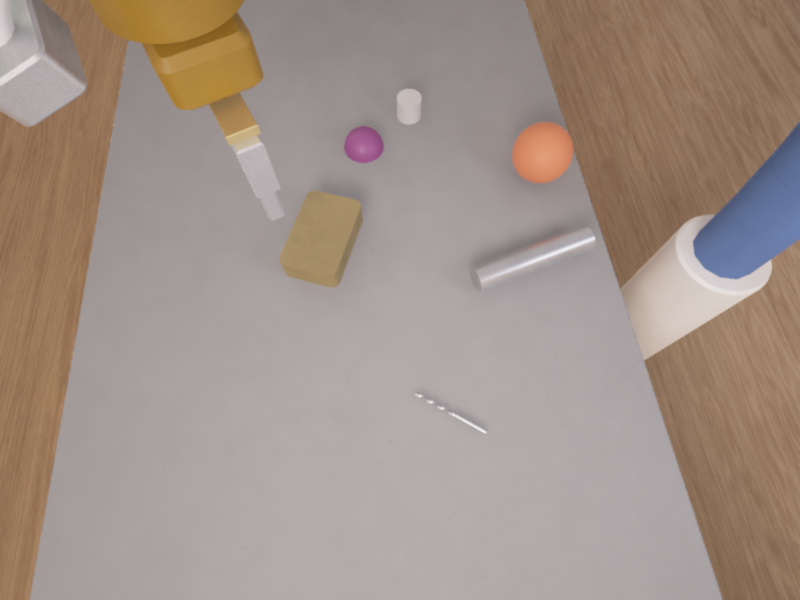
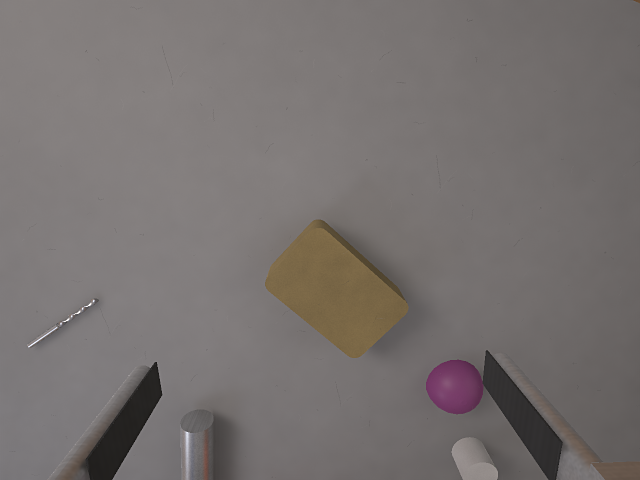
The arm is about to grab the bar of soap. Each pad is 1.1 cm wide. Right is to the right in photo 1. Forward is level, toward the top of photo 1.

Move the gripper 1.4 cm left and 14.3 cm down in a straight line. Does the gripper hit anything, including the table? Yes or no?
No
